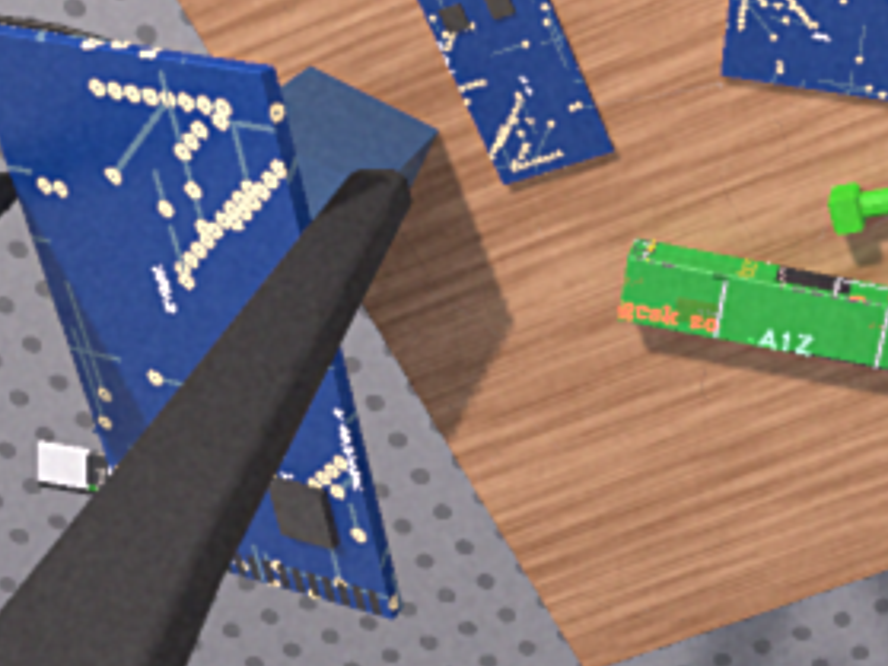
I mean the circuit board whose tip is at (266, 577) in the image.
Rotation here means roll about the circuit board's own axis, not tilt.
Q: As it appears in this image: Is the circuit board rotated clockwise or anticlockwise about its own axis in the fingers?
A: clockwise
